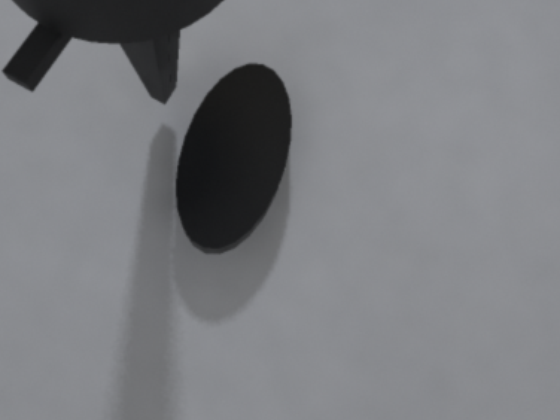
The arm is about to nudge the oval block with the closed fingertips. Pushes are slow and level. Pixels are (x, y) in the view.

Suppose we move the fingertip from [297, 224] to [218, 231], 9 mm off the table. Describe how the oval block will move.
It slides, and turns clockwise by about 20° (seen from above).
